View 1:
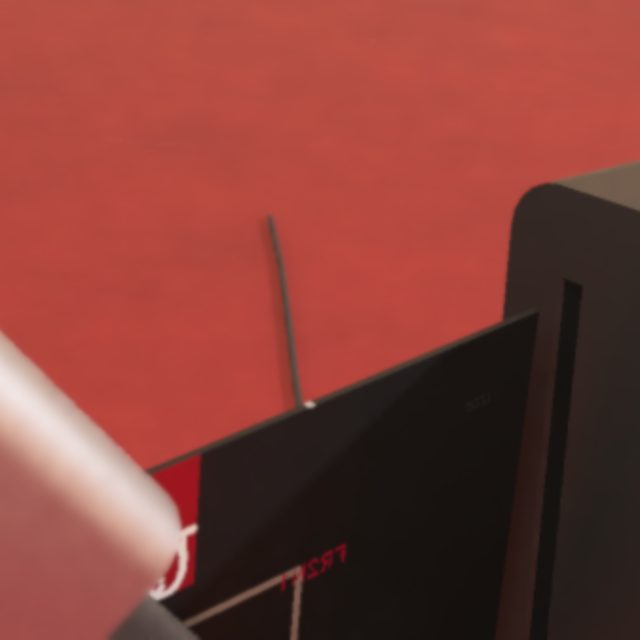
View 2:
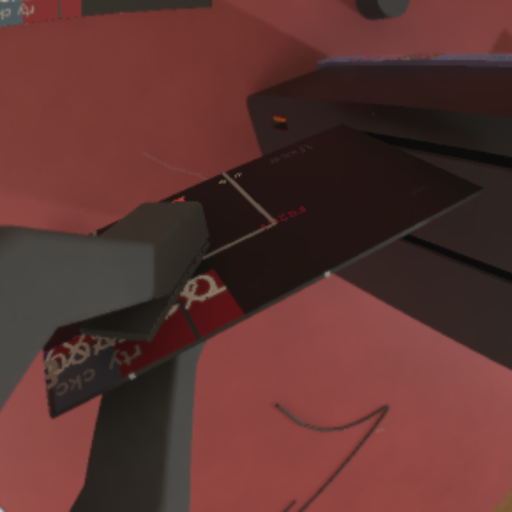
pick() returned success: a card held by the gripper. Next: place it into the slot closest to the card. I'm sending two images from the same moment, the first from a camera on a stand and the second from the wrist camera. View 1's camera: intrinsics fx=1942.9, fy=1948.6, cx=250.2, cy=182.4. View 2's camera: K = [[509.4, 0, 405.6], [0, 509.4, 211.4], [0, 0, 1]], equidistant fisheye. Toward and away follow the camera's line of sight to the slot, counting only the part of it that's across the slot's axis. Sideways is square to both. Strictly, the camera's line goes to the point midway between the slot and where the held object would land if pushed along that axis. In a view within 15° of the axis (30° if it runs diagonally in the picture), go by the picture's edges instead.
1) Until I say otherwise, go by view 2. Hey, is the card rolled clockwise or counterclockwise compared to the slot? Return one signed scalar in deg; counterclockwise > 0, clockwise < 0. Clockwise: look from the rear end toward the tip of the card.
-7
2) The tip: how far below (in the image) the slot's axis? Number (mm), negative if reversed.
-0.8
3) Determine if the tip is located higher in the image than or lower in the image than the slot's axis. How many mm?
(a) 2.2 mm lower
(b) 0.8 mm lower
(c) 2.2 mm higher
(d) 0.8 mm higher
d
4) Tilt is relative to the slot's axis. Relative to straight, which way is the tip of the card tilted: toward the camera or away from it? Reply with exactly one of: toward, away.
toward
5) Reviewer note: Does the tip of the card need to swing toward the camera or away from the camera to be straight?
The tip needs to swing 5° away from the camera.
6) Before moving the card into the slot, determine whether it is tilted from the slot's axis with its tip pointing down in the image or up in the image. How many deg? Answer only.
3° down
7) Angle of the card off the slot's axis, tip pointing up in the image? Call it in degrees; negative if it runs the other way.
-3
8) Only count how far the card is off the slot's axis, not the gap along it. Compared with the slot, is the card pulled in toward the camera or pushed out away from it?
Pulled in
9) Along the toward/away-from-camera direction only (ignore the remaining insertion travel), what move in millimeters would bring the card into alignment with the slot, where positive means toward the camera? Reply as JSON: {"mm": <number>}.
{"mm": -1.0}
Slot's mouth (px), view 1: (549, 498)
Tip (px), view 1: (511, 502)
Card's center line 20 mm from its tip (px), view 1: (393, 562)
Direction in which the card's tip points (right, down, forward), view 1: [0.76, -0.24, 0.60]
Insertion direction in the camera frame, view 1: [0.76, -0.16, 0.64]
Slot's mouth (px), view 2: (419, 146)
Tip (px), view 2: (402, 151)
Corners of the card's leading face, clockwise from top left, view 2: (345, 124), (480, 185), (480, 189), (346, 127)
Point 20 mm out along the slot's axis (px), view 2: (353, 180)
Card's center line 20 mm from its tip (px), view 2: (328, 184)
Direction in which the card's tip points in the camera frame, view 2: [0.79, -0.41, 0.46]
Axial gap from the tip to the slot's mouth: 5.8 mm
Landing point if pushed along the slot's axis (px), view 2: (420, 142)
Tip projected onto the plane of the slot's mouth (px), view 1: (542, 490)
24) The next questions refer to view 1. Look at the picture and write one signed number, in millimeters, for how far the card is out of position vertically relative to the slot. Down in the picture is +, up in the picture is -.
-1.2 mm
